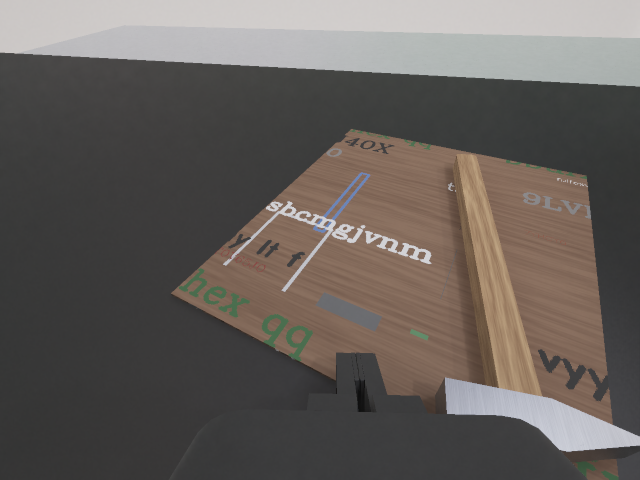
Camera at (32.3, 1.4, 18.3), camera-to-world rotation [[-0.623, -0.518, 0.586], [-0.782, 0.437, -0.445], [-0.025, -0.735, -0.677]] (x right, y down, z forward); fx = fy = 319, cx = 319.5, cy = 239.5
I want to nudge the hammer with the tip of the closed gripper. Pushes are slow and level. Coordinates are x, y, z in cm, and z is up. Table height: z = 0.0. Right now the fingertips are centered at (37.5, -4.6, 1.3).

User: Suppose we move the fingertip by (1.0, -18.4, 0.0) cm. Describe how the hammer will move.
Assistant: It slides, and turns clockwise by about 20° (seen from above).

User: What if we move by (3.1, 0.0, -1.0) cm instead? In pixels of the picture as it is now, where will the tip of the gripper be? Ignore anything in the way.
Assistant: (320, 342)
